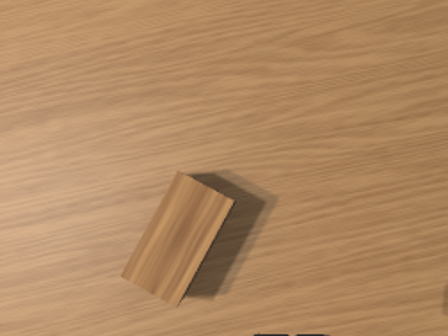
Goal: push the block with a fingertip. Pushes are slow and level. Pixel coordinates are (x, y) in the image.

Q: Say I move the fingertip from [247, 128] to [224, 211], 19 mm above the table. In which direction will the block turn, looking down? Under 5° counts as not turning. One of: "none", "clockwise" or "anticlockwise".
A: clockwise
